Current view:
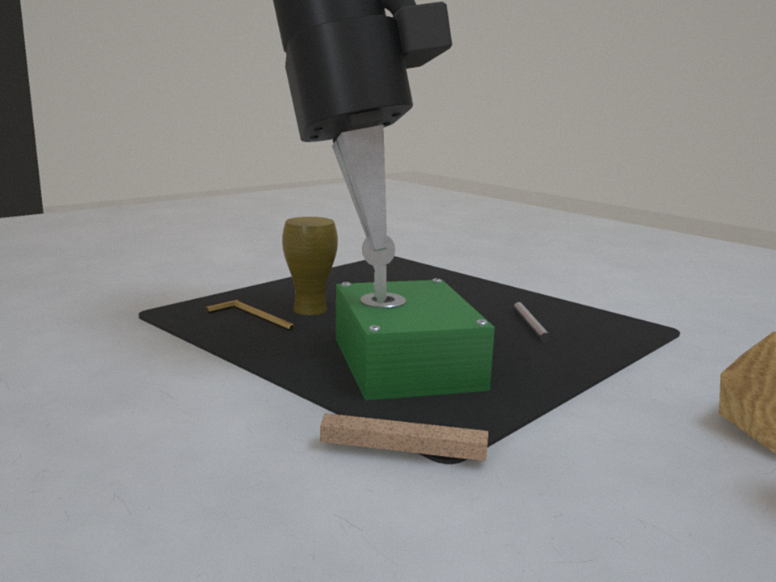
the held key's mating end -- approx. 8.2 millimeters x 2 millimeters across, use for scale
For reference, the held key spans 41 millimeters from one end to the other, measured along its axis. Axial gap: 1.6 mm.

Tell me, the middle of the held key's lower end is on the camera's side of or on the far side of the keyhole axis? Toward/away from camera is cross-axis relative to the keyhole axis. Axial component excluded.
Camera's side
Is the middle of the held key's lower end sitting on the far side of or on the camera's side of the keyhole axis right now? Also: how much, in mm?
Camera's side, 13 mm
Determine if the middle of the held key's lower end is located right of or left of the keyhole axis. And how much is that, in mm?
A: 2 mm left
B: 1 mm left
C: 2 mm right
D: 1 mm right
A
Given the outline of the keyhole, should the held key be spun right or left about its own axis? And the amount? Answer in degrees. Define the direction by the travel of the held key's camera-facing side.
Can't tell exactly from this view: somewhere between 24° left and 10° right. I'd look again from closer, or from another side.
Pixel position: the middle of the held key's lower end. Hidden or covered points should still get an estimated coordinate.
(379, 303)
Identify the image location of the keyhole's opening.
(383, 299)
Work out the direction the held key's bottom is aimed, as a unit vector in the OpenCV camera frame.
[0.02, 0.97, 0.26]
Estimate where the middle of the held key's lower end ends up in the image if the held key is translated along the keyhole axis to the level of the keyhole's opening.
(379, 305)
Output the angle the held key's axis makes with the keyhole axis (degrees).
3°
